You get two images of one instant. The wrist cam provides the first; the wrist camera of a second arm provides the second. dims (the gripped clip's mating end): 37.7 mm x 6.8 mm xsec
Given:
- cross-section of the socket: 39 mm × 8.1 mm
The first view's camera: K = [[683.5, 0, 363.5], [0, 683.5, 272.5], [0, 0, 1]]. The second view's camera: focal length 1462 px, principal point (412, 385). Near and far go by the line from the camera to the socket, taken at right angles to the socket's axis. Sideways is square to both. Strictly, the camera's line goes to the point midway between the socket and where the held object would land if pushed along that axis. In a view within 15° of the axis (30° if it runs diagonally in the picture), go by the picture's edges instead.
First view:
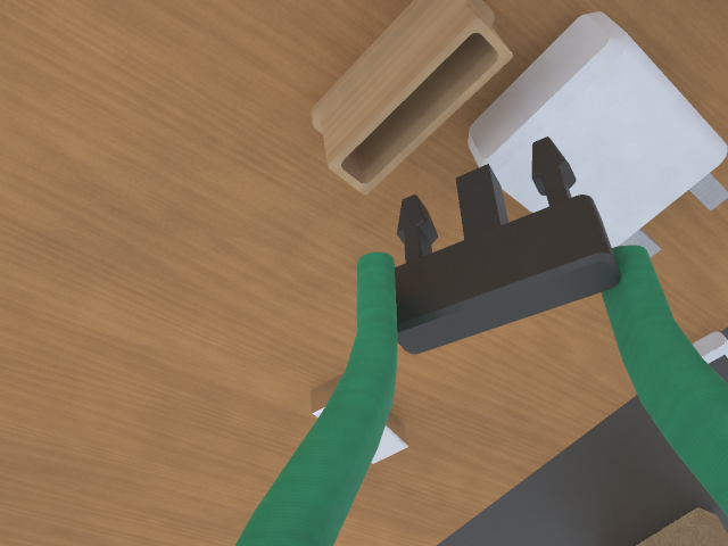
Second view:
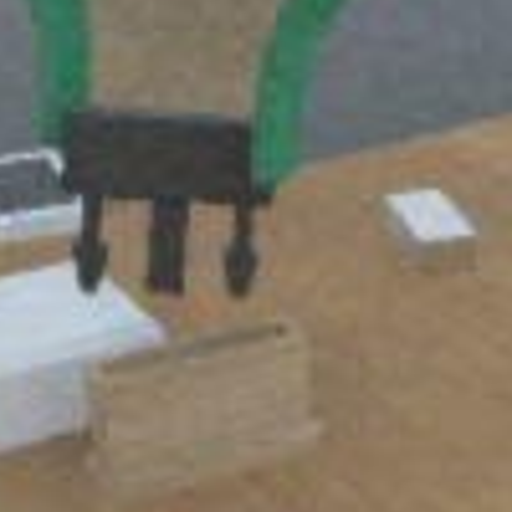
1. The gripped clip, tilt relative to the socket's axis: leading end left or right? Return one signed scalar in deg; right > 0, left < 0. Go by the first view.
+10
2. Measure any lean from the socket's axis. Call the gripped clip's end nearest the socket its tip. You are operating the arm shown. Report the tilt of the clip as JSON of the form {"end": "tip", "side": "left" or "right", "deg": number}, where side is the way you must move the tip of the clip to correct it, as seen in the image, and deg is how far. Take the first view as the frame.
{"end": "tip", "side": "left", "deg": 10}
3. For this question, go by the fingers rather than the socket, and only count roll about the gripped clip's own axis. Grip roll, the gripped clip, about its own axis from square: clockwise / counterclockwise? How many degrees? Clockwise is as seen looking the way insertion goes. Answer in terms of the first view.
28° counterclockwise
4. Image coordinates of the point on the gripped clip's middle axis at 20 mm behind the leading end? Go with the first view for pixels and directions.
(489, 246)
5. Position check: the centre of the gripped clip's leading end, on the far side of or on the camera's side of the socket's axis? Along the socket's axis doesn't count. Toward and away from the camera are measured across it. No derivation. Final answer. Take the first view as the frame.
Far side
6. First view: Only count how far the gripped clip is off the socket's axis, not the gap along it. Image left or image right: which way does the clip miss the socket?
Image right
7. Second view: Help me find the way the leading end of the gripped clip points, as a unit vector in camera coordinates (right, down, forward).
[-0.12, 0.93, 0.36]
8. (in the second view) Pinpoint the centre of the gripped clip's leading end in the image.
(163, 290)
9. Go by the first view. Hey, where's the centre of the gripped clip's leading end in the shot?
(478, 180)
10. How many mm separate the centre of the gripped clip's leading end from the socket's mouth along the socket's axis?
6 mm
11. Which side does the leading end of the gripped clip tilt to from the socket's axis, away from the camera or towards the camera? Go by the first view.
Towards
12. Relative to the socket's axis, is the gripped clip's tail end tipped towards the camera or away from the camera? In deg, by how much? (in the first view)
4° away
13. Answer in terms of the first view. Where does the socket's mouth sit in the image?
(416, 113)
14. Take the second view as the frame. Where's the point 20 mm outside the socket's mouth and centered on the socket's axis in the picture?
(183, 253)
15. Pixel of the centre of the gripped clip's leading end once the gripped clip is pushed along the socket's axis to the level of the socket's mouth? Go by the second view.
(166, 315)
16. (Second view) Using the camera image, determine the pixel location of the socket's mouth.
(195, 348)
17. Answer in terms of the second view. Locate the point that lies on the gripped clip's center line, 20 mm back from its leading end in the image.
(169, 196)
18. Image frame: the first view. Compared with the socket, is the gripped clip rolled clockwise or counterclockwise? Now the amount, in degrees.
15° clockwise
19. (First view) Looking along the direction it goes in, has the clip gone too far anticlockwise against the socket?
No
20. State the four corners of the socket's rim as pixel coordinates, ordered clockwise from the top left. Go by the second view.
(92, 364), (278, 319), (294, 333), (105, 380)
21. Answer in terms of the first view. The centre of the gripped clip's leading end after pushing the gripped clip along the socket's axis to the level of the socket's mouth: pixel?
(471, 166)
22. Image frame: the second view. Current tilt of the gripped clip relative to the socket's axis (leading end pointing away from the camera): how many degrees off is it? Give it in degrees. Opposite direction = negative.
-3
